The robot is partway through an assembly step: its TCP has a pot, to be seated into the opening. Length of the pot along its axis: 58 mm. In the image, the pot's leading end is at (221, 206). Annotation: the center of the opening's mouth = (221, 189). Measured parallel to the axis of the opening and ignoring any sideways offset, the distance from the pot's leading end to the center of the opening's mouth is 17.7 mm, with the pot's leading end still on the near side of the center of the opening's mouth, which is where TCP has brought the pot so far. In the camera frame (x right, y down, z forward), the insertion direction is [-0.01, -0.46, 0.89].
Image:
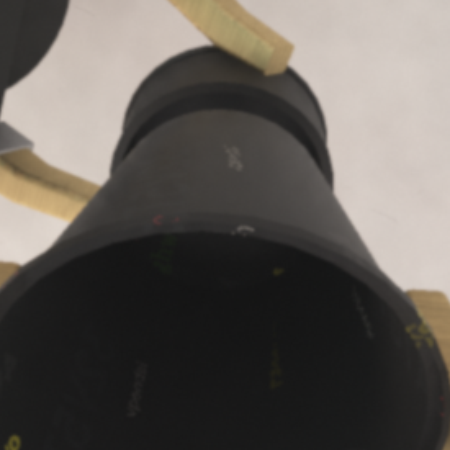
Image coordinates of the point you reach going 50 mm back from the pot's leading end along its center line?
(207, 385)
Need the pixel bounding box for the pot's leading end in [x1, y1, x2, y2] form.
[117, 109, 324, 289]
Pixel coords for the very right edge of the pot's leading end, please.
(323, 213)
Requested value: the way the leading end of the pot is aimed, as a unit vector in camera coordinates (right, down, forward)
[0.00, -0.46, 0.89]
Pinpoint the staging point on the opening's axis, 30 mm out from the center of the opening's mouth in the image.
(217, 261)
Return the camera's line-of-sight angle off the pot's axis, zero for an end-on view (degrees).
30.3°
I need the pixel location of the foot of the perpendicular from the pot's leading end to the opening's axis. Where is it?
(219, 228)
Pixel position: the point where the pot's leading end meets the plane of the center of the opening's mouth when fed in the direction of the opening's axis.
(223, 169)
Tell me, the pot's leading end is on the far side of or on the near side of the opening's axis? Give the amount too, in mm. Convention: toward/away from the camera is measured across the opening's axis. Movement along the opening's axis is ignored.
Near side, 5.4 mm
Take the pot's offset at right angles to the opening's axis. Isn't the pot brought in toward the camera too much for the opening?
Yes
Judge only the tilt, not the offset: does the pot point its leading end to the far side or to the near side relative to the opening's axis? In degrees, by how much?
Near side, 0.1°
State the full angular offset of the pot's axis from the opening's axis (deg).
0.2°
